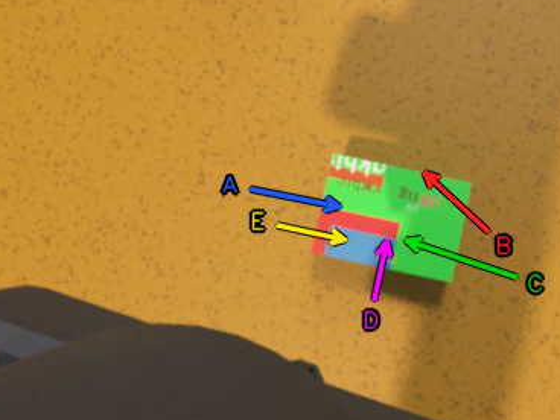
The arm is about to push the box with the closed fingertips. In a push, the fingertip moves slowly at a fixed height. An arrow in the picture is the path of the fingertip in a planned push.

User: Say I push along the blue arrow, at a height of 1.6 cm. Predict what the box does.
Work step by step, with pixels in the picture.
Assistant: The push goes from (251, 189) to (338, 206).
In the picture, it goes mostly right.
The center of mass is at (393, 217).
The push's line passes through the center of mass.
Pushing right, through the center of mass, slides it with almost no turn.
Answer: It slides along with almost no turn.
